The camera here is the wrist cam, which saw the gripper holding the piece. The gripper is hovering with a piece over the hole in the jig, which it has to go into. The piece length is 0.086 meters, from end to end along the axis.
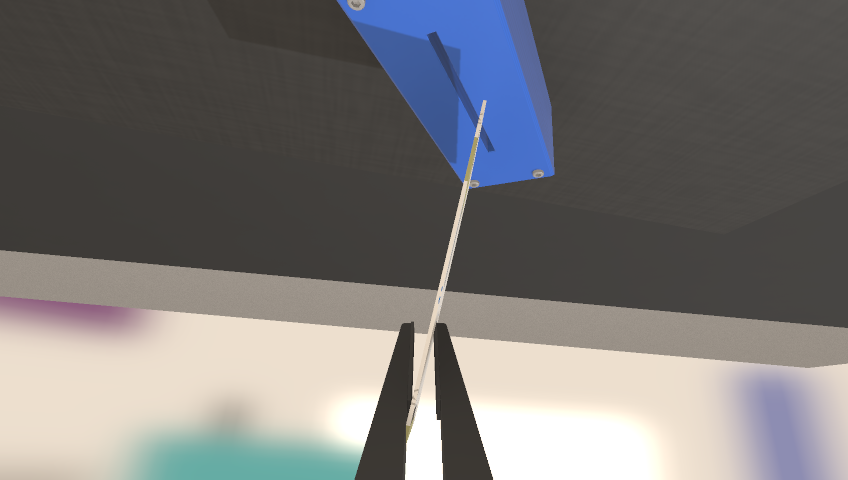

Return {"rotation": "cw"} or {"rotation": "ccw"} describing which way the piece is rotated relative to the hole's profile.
{"rotation": "cw"}

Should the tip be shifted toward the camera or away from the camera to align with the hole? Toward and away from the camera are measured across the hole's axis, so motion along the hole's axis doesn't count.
Toward

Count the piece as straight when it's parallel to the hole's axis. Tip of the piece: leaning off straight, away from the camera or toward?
Toward
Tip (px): x=474, y=151
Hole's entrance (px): x=466, y=103
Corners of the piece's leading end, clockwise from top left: x=482, y=102, x=486, y=103, x=469, y=186, x=467, y=185
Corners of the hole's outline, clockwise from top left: x=426, y=35, x=435, y=32, x=494, y=151, x=487, y=152
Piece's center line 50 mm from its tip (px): x=440, y=300
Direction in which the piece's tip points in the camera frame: [0.24, -0.92, 0.30]
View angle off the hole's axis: 49 degrees
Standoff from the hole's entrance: 11.3 mm
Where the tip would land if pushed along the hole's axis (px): x=475, y=123
